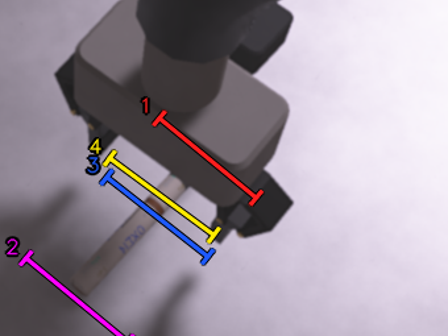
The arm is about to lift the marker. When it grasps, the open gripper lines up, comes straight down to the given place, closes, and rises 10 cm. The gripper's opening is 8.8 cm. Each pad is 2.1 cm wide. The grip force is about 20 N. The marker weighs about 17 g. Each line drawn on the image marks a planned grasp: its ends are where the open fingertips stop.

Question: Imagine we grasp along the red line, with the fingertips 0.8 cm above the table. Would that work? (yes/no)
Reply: yes
